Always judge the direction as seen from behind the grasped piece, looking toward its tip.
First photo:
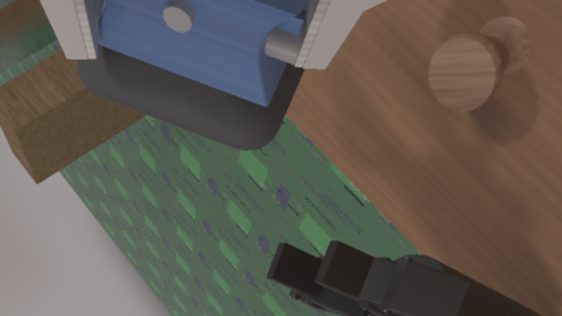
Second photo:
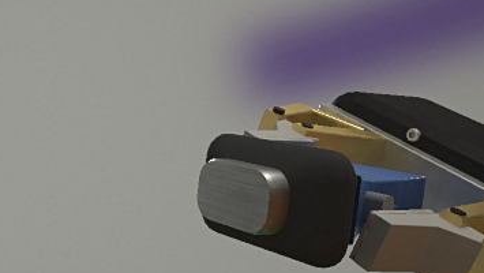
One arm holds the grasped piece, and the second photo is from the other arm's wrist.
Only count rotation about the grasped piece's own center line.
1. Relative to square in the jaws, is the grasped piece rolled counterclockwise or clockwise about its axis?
clockwise
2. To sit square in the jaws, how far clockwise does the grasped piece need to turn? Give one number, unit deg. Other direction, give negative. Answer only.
-19
